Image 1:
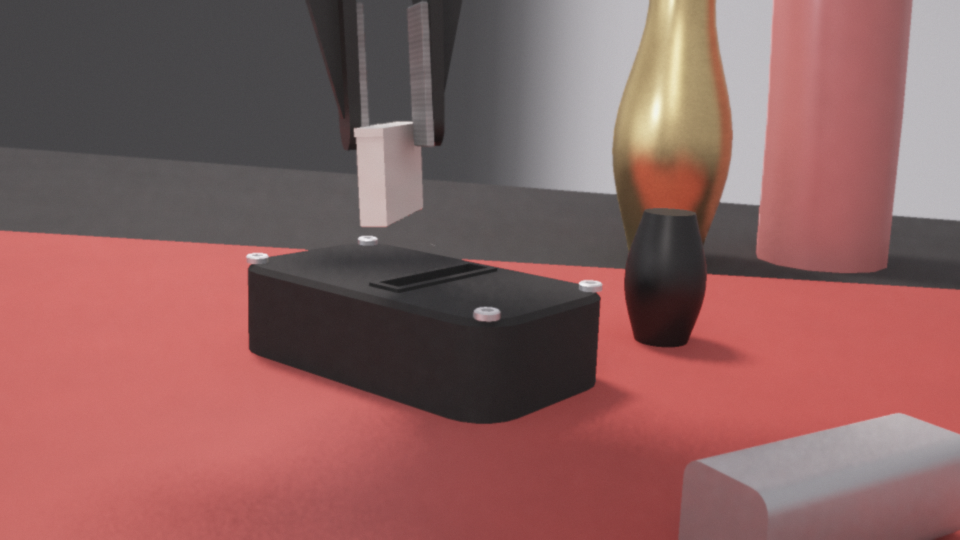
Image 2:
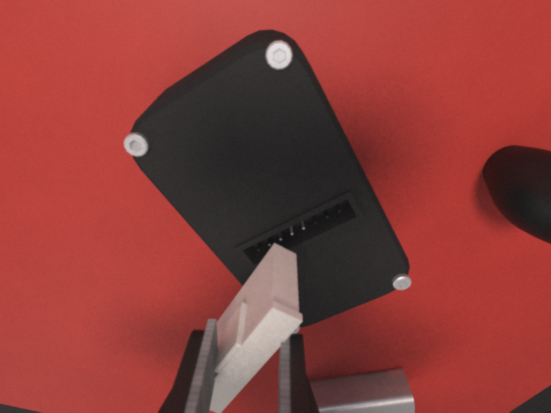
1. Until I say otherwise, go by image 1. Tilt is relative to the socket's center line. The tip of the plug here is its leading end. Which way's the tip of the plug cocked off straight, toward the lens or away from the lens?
Toward
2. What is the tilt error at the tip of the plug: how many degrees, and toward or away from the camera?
2° toward the camera
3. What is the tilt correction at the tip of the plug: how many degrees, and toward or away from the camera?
2° away from the camera
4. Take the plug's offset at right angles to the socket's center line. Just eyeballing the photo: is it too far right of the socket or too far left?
It's too far left.
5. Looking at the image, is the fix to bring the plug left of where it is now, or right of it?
The fix is to bring it right.
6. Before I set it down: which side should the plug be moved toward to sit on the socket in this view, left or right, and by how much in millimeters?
Right, 12 millimeters
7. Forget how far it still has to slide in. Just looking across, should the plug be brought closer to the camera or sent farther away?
farther away
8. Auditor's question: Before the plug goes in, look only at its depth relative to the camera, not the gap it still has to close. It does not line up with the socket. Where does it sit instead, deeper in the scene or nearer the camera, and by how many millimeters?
Nearer the camera, 11 mm
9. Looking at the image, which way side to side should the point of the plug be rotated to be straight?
Left
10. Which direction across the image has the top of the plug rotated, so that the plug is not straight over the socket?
Left
